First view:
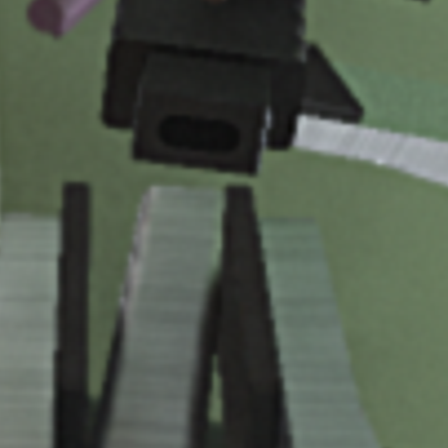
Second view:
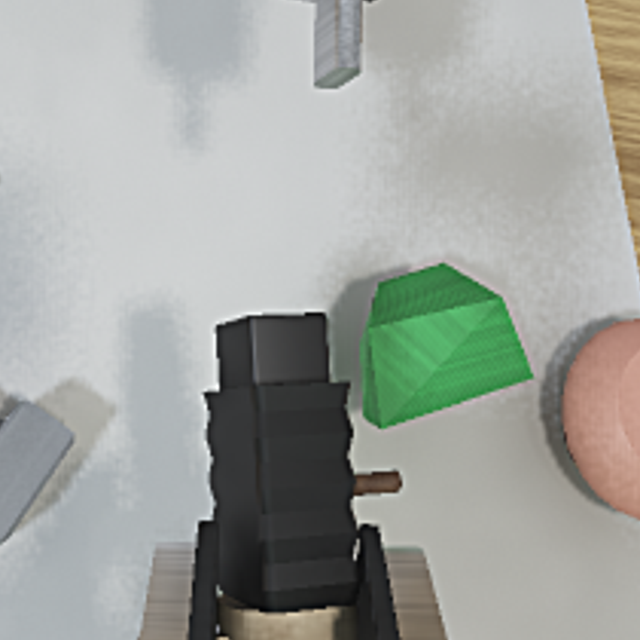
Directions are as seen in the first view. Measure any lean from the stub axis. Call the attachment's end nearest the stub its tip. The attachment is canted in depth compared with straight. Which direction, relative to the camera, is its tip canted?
Away from the camera
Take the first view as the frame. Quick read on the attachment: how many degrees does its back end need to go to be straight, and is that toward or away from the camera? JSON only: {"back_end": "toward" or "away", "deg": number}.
{"back_end": "away", "deg": 6}
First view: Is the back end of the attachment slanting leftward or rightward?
It slants leftward.
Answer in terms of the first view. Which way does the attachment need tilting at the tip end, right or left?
Left
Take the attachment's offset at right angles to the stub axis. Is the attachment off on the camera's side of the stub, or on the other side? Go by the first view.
the other side
